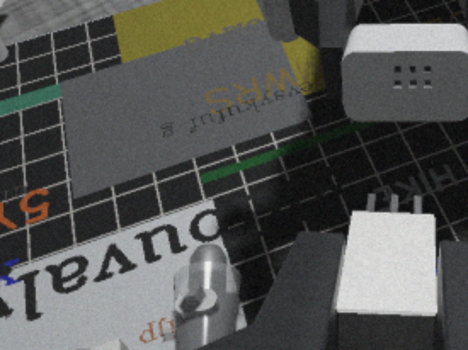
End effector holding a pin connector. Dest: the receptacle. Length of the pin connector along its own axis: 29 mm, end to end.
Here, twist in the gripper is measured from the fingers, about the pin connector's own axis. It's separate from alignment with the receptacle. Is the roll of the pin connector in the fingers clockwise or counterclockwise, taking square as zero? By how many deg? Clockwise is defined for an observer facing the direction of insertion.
Counterclockwise, 1.7°
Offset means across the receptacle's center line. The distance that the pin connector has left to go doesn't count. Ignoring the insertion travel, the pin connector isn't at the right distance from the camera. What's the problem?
It's too close to the camera.
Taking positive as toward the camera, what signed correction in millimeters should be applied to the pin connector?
-1.8 mm
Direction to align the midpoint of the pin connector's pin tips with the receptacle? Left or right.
Right
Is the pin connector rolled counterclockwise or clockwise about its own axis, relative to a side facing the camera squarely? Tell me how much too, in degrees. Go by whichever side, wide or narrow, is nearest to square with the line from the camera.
Counterclockwise, 1.7°
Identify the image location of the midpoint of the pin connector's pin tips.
(394,207)
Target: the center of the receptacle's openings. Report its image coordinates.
(412,76)
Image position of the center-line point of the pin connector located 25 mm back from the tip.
(387,315)
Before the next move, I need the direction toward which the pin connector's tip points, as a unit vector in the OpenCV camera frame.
[0.01, -0.44, 0.90]
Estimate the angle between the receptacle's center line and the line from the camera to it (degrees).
20.5°
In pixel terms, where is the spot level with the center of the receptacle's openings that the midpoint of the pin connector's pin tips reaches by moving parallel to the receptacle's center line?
(404,69)
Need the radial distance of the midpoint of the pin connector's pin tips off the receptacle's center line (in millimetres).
2.7 mm
